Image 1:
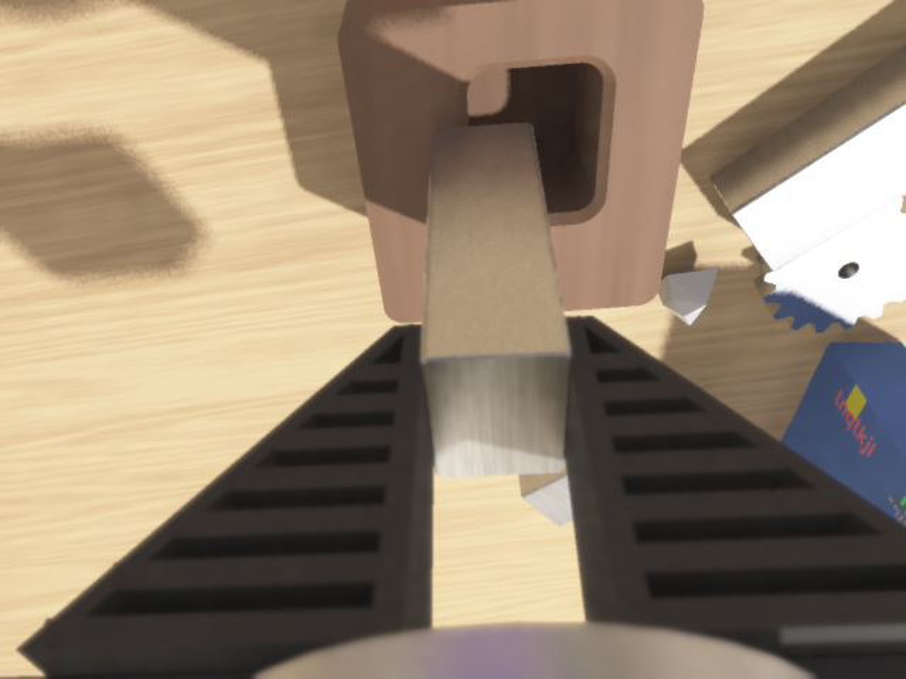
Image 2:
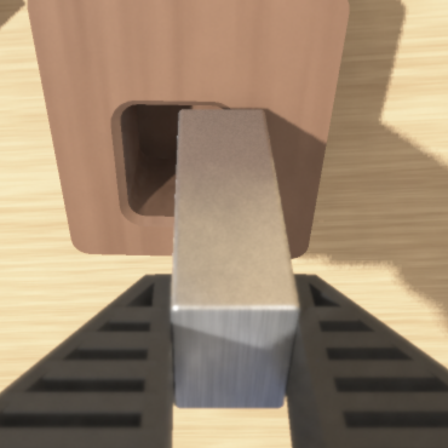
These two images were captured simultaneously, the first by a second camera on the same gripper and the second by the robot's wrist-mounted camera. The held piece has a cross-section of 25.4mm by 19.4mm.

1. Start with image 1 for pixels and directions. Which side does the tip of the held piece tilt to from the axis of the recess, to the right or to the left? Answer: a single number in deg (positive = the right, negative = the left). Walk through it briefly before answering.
Tip at (484, 183)
50 mm back along its center line: (494, 356)
If it were straight, that would be at (506, 349)
The difference has a component of 14.0 px to the left
At about 6.64 px/mm, that's 14.0 / 6.64 = 2.1 mm
Its rear end leans asin(2.1 / 50) = 2° that way, so its tip points to the right
So: 2

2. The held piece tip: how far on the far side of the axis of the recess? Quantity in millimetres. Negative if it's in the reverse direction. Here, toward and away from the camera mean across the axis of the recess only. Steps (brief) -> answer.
Image 1: tip at (484, 183), recess at (535, 150)
Image 2: tip at (220, 158), recess at (176, 169)
Let g be the gap along the axis, d the offset away from image 1's camera, and s the offset to the right in image 1
s ≈ -11.4 mm
In image 1 it looks 3.1 mm out along the axis: 0.47 g + 0.88 d + 0.07 s = 3.1
In image 2 it looks -3.7 mm out along the axis: 0.55 g - 0.8 d + 0.23 s = -3.7
Solving: g = 2.5 mm, d = 3.1 mm
So: 3.1

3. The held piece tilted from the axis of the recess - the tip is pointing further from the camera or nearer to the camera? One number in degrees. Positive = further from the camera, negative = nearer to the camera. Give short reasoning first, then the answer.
If it were straight, the held piece would be seen about 29° from end-on
It's seen about 31° from end-on
Its rear end leans 31 - 29 = 2° further from the camera, so its tip points nearer to the camera
So: -2
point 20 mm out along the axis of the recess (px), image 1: (549, 202)
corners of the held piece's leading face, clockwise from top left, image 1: (430, 127), (532, 121), (531, 233), (441, 238)
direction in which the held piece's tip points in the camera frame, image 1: [0.00, -0.69, 0.72]
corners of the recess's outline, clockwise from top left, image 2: (117, 108), (231, 110), (226, 222), (128, 220)
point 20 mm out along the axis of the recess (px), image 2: (170, 219)
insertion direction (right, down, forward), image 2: [0.04, -0.71, 0.70]
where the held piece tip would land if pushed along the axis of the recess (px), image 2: (220, 153)
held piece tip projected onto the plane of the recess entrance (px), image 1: (483, 177)
